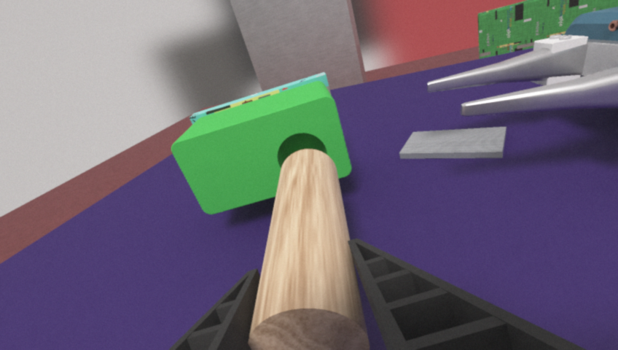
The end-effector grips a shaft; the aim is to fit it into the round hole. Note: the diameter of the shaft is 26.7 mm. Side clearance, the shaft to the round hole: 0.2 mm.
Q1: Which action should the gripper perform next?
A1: Tilt the shaft's back end 3.2° to the right, pivoting on its tip. Shift the shaft 2.2 mm to the left. Then push it straight in.
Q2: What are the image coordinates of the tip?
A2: [308, 175]
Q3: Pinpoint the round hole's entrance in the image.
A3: [302, 156]
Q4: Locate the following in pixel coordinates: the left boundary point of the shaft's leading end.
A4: [280, 177]
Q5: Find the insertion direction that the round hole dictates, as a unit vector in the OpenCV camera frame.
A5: [-0.05, -0.44, 0.90]
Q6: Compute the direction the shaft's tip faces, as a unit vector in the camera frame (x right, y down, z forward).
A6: [0.01, -0.45, 0.89]
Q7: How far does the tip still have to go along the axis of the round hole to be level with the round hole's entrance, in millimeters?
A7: 23.6 mm
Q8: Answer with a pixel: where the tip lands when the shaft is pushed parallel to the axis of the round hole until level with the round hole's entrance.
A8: [306, 156]
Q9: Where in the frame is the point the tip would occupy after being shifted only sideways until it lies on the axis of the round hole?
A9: [304, 176]
